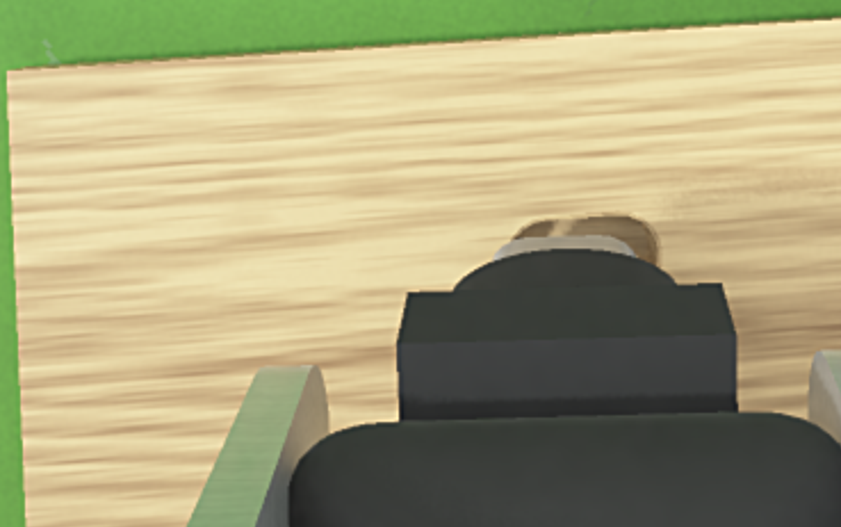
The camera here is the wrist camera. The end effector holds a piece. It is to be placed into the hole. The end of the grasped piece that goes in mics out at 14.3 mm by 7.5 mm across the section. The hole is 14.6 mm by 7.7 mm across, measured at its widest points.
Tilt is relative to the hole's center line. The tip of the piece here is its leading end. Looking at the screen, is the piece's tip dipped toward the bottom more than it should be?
No
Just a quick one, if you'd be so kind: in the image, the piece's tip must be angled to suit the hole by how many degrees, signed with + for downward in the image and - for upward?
+10.5°
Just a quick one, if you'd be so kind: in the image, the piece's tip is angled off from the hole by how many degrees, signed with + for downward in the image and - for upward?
-10.5°
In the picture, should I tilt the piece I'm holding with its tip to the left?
Yes
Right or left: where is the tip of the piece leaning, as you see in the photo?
right
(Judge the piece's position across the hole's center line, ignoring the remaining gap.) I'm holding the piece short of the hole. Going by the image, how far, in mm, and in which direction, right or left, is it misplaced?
3 mm, left
